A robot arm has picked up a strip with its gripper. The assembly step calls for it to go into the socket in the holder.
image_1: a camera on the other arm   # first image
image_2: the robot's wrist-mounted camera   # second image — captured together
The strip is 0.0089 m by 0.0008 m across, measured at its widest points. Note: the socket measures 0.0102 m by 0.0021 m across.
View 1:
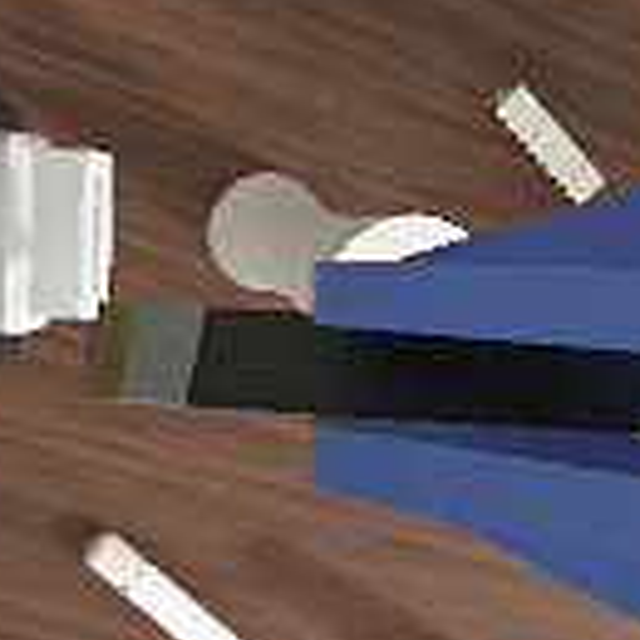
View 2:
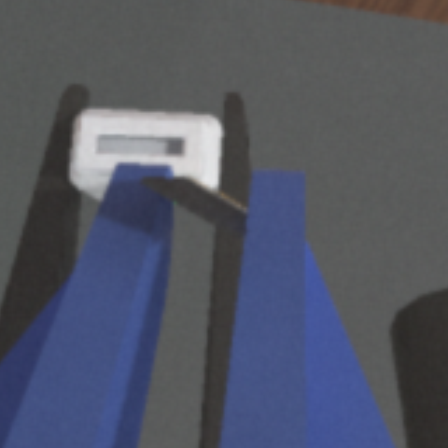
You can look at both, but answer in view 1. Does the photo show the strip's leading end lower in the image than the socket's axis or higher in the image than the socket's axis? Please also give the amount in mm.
10.2 mm lower
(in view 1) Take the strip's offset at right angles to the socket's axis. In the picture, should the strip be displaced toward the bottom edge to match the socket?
No
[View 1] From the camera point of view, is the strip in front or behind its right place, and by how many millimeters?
In front, 5.5 mm
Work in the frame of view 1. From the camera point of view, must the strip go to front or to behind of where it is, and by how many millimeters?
To behind, 5.5 mm
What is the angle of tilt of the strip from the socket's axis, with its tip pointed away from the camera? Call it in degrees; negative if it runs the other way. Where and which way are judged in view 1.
6.0
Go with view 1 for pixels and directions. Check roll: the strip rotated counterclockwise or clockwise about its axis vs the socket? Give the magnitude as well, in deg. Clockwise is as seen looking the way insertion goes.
26.8° clockwise
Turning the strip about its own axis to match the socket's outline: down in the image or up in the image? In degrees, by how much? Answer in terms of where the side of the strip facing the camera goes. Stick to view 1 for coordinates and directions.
26.8° down
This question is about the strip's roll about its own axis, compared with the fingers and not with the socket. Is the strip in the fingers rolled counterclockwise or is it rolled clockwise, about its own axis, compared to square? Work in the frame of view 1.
Clockwise
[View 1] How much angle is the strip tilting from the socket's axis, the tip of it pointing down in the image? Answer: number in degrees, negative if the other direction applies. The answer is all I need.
-0.8
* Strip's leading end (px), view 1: (88, 350)
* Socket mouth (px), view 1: (99, 234)
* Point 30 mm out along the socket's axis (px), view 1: (431, 241)
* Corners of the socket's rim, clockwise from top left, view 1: (96, 177), (104, 178), (101, 290), (93, 291)
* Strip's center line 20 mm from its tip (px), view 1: (310, 362)
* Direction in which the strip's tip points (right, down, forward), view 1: [-0.96, -0.03, 0.28]
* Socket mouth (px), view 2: (140, 144)
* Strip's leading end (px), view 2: (221, 197)
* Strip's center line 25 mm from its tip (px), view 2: (210, 202)
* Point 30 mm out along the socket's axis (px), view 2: (106, 103)
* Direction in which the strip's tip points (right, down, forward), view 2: [-0.06, 0.15, 0.99]
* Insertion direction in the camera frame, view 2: [-0.06, 0.25, 0.97]
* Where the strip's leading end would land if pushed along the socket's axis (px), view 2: (221, 198)
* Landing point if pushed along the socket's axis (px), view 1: (73, 349)
